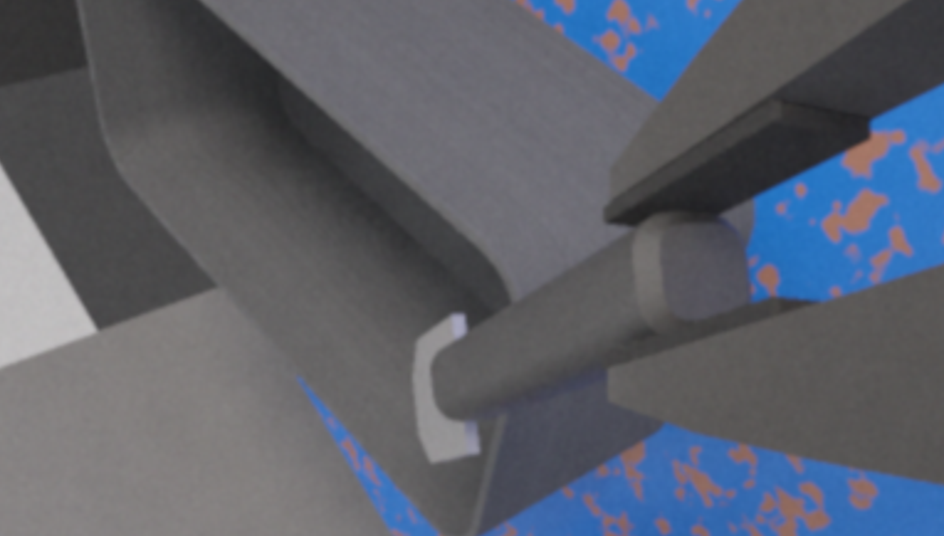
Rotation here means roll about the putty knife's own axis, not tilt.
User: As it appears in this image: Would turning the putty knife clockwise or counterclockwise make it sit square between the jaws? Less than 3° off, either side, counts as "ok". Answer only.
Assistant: Clockwise
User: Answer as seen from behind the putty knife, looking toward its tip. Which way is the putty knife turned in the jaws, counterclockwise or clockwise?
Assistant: Counterclockwise
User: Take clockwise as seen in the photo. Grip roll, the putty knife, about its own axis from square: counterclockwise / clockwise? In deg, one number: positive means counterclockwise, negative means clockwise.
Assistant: 7
